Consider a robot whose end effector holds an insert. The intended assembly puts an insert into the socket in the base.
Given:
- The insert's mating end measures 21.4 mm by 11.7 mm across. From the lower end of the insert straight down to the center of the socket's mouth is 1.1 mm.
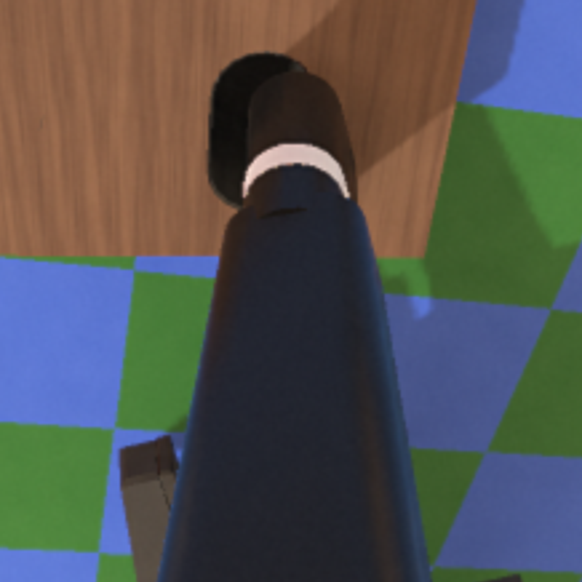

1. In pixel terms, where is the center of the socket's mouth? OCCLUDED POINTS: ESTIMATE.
[261, 136]
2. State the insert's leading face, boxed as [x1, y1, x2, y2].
[252, 71, 354, 201]
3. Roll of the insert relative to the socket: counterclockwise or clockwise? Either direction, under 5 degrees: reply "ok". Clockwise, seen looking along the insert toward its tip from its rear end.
counterclockwise
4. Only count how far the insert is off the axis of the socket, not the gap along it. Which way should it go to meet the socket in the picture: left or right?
Left
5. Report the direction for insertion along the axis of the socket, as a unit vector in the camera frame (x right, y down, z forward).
[-0.11, -0.75, 0.65]
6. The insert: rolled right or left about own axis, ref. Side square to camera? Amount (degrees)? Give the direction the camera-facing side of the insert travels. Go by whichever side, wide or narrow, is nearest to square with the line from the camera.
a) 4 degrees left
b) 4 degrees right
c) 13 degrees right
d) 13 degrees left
d
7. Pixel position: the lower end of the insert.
[304, 139]
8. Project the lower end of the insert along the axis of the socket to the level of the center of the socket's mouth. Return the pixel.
[303, 135]
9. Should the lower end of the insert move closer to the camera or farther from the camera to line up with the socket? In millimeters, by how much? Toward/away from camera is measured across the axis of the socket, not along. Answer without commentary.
closer, 1 mm
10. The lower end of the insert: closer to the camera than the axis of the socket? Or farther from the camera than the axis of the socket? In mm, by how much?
farther, 1 mm
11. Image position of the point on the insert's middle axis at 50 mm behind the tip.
[304, 437]
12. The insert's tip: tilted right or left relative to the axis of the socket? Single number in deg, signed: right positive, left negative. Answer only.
+7
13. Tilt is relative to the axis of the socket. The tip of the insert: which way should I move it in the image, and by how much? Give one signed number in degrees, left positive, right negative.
7°
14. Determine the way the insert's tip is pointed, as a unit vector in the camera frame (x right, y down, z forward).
[0.00, -0.80, 0.60]
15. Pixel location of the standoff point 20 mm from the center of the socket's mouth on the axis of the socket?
[276, 229]
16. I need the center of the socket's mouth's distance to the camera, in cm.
16.1 cm
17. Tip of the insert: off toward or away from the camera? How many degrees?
Toward, 3°
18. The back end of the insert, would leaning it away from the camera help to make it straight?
No
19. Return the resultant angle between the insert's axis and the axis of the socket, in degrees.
8 degrees
